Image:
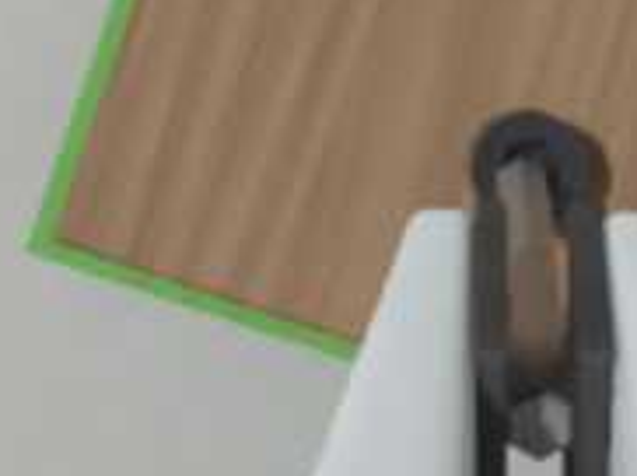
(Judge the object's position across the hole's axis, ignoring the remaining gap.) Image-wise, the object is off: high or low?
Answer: Low
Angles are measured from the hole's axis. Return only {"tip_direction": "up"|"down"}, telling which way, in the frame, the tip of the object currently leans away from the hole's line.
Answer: {"tip_direction": "up"}
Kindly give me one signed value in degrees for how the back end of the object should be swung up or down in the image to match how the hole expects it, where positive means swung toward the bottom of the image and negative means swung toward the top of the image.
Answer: -10.0°
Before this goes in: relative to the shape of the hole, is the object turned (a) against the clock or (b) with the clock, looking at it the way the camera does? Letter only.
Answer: a
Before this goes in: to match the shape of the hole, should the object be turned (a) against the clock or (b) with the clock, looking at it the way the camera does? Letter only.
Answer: b
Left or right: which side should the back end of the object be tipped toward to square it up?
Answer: Right
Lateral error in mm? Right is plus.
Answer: -1 mm
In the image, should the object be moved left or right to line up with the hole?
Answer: Right
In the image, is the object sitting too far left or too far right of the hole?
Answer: Left
